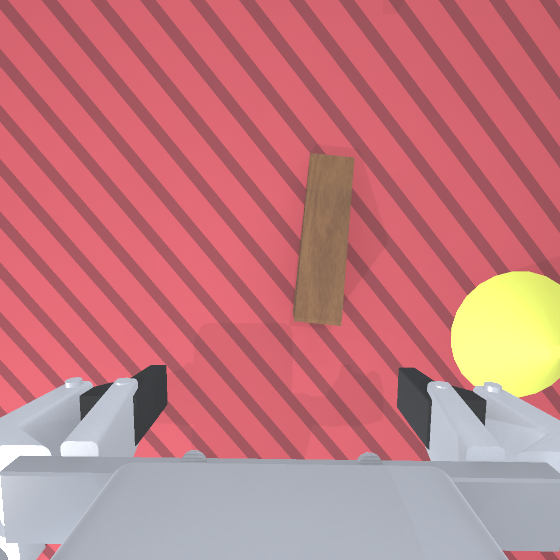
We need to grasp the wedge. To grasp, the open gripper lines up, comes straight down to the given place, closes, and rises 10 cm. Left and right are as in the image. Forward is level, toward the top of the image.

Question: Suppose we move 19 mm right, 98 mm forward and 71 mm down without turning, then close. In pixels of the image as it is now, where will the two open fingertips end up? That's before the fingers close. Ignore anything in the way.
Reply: (239, 160) and (394, 160)

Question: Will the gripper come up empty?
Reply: Yes

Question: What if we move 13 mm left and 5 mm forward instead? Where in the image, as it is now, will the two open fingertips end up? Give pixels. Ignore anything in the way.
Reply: (132, 372) and (363, 375)

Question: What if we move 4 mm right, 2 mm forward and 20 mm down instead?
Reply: (191, 362) and (391, 364)
